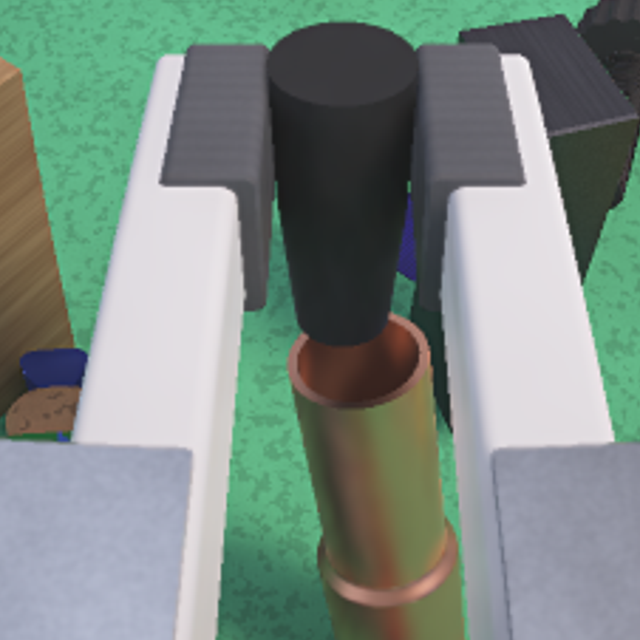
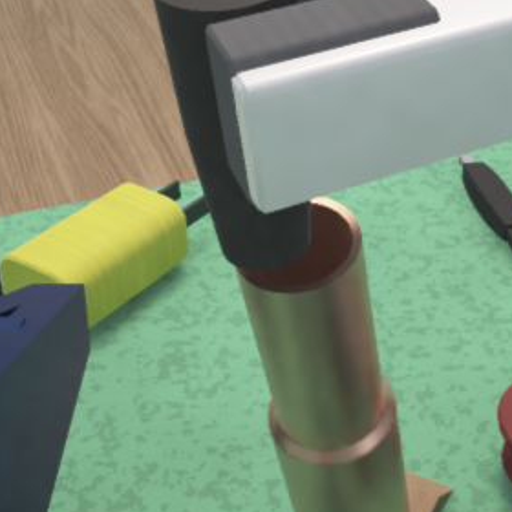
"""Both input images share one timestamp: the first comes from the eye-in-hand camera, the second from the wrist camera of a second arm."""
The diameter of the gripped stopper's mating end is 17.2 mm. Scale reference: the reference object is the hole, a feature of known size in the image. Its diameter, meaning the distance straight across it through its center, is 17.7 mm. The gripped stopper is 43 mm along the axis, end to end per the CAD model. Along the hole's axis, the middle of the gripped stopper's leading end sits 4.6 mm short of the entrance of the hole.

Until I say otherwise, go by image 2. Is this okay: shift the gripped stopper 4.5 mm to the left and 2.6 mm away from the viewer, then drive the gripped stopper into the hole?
Not yet. That move goes the wrong way. Swing the gripped stopper's back end 3 degrees to the left and 7 degrees toward the viewer, pivoting on its tip. Shift the gripped stopper 4.5 mm to the right and 2.6 mm away from the viewer. Then guide it straight in.

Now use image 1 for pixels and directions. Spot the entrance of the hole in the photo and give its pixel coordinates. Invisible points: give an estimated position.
(358, 357)

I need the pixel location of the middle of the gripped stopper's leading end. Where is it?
(342, 312)

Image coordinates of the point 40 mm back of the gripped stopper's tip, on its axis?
(342, 84)

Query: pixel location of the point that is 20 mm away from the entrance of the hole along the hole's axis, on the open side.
(342, 249)

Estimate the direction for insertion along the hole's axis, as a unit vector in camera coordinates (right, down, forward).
[0.11, 0.86, 0.50]

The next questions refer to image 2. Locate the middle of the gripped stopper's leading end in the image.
(266, 241)

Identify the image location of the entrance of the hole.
(296, 242)

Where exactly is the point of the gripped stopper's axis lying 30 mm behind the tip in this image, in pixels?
(238, 69)

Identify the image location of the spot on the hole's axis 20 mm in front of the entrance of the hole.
(276, 149)

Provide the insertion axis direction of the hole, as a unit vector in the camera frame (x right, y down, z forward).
[0.05, 0.67, 0.74]

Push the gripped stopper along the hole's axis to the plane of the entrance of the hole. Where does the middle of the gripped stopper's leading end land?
(270, 261)

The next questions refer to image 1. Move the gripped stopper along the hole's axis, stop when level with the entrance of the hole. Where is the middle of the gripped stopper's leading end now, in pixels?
(346, 335)

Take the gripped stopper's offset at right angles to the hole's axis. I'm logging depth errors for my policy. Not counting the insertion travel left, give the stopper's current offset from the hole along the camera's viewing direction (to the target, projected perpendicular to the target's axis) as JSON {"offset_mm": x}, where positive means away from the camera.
{"offset_mm": 5.1}
